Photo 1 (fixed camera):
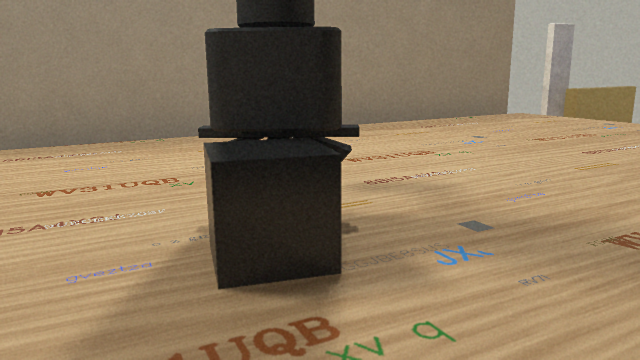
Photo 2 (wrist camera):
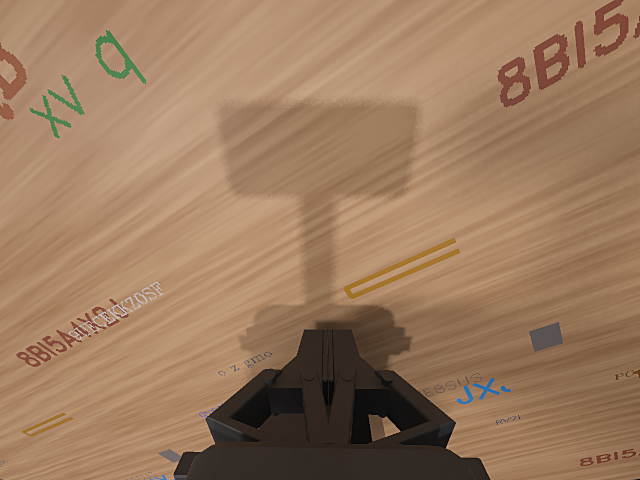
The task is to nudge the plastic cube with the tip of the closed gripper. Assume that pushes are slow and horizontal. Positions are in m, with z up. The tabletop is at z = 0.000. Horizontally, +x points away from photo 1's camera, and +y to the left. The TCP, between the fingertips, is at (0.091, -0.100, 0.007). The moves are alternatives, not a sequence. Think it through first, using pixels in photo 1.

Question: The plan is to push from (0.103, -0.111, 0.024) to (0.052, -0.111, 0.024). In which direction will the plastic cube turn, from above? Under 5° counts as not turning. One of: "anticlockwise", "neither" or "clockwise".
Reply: Center of mass: (268, 204)
Path: (300, 180) to (296, 203)
Looking along the push, its line passes 0.013 m left of the center of mass.
Pushing on the left turns it clockwise.
Answer: clockwise

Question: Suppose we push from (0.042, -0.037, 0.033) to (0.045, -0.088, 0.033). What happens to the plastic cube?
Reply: Center of mass: (268, 204)
Path: (140, 190) to (247, 188)
Looking along the push, its line passes 0.009 m left of the center of mass.
Pushing on the left turns it clockwise.
Answer: It slides, and turns clockwise by about 30° (seen from above).
